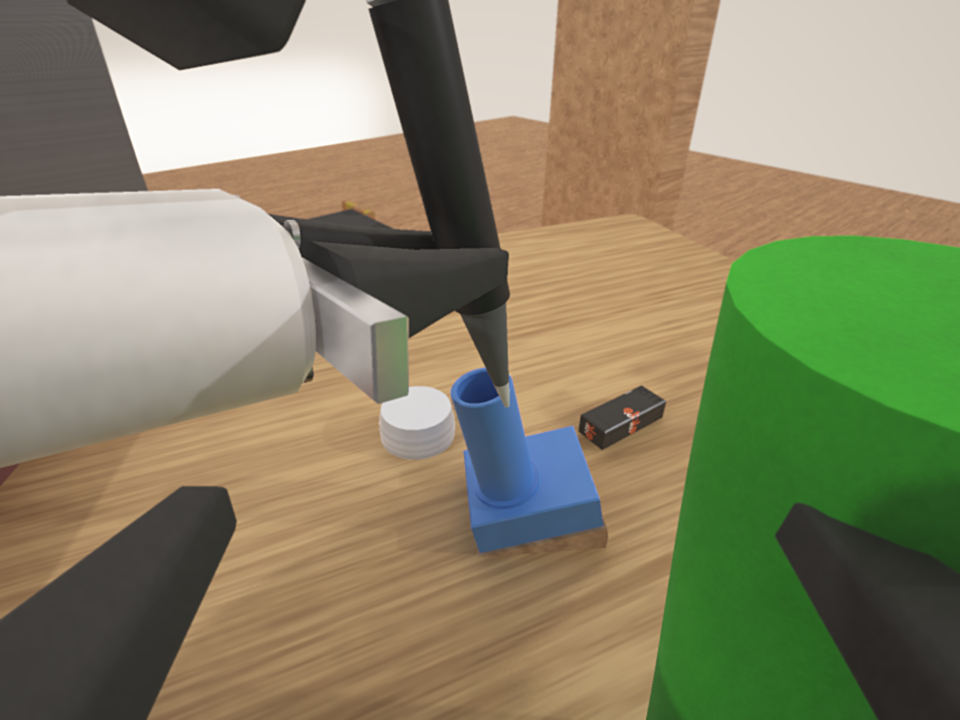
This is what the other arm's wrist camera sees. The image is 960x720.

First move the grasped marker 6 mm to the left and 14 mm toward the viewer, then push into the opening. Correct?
Not yet. That move goes the wrong way. Shift the grasped marker 6 mm to the left and 14 mm away from the viewer. Then slide it straight in.
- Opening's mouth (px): (480, 385)
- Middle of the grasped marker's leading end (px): (507, 405)
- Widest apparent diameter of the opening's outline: 51 px
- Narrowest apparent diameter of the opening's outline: 30 px
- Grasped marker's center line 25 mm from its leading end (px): (490, 339)
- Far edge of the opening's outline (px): (477, 371)
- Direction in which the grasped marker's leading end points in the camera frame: [0.22, 0.81, 0.55]
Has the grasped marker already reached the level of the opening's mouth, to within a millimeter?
Yes
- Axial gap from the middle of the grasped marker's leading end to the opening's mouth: 0 mm
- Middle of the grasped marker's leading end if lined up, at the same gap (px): (480, 385)
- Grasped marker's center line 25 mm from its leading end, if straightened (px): (490, 339)
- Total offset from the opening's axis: 15 mm
